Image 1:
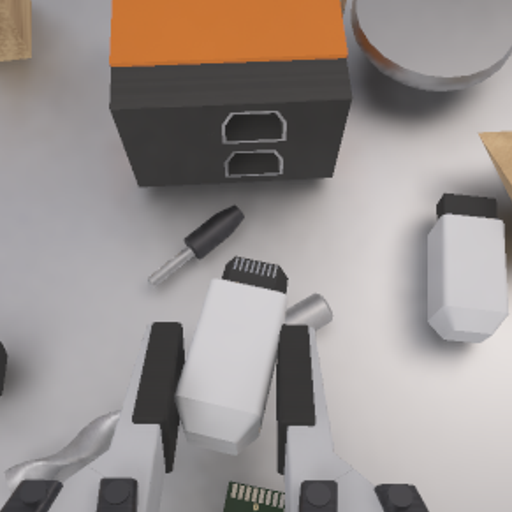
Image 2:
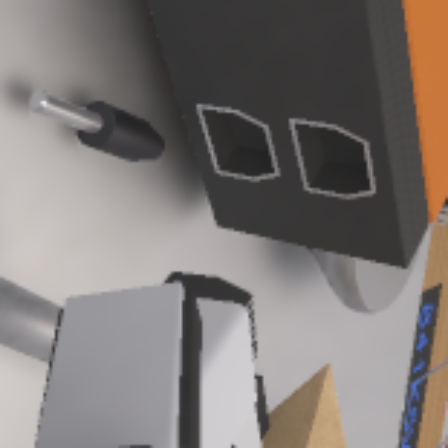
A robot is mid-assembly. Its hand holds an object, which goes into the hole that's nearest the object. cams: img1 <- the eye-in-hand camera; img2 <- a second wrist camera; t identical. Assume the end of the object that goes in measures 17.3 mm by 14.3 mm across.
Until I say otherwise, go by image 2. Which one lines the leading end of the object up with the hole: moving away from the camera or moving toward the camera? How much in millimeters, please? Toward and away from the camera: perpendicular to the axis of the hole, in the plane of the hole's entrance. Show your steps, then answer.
Image 2: tip at [216, 318], hole at [333, 161]
Image 1: tip at [256, 273], hole at [254, 127]
Let g be the gap along the axis, d the offset away from image 2's camera, and s the offset to the right in image 2
s ≈ -2.7 mm
In image 2 it looks 33.6 mm out along the axis: 0.75 g + 0.66 d + 0.01 s = 33.6
In image 1 it looks -2.0 mm across the axis (right is positive): 0.82 d + 0.57 s = -2.0
Solving: g = 45.3 mm, d = -0.6 mm
So: Away, 0.6 mm
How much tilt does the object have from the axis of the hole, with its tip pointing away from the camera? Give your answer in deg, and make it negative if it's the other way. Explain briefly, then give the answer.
If it were straight, the object would be seen about 60° from end-on
It's seen about 40° from end-on
Its back end leans 60 - 40 = 20° toward the camera, so its tip points away from the camera
So: 20
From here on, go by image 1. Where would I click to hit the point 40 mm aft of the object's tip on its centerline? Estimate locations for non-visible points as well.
[217, 419]
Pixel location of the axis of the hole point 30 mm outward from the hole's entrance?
[260, 218]
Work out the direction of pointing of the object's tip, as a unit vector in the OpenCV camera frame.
[0.22, -0.81, 0.55]
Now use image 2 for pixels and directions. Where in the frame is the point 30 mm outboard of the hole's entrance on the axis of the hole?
[267, 266]
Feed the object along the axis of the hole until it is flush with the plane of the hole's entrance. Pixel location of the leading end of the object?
[323, 152]
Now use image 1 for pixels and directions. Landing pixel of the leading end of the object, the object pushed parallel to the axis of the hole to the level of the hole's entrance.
[247, 131]
